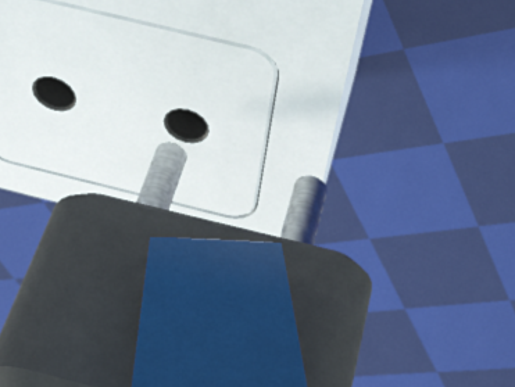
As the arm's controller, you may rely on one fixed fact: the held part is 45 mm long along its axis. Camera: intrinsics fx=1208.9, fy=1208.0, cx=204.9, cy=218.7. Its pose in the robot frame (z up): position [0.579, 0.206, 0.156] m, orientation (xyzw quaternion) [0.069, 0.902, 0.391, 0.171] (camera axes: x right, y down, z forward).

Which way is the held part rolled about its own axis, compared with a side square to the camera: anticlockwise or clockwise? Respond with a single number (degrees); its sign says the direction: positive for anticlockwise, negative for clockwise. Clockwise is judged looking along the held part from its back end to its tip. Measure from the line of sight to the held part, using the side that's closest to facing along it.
6
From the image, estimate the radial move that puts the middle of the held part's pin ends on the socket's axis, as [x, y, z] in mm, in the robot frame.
[17.7, -5.7, 0.0]
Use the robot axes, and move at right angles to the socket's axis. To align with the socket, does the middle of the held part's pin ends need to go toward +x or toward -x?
+x
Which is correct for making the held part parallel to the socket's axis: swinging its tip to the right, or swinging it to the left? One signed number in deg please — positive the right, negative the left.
1
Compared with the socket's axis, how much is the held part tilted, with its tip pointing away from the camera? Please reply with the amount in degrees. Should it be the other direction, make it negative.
-2
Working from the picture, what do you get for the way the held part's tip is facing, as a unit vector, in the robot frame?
[-0.01, -0.05, -1.00]
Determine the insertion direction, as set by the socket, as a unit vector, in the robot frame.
[0.00, 0.00, -1.00]
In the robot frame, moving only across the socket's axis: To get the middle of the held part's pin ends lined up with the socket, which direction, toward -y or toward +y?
-y
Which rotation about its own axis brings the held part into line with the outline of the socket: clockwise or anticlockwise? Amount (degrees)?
0°
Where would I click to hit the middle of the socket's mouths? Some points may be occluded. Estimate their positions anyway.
[119, 109]
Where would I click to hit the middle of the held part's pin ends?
[241, 167]
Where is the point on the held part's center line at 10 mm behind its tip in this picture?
[223, 224]
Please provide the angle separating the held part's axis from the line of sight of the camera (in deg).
50
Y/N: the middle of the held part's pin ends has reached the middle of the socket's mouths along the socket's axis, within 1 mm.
No
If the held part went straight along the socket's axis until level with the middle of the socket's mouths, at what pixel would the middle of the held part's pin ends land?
[251, 138]
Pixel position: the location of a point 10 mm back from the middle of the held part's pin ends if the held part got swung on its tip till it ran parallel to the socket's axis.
[223, 222]
